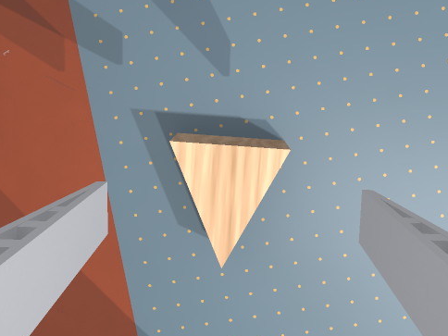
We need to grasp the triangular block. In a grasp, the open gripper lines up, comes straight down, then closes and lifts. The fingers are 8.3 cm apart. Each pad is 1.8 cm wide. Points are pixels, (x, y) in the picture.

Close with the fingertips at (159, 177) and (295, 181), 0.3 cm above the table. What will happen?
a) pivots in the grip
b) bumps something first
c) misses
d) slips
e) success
e
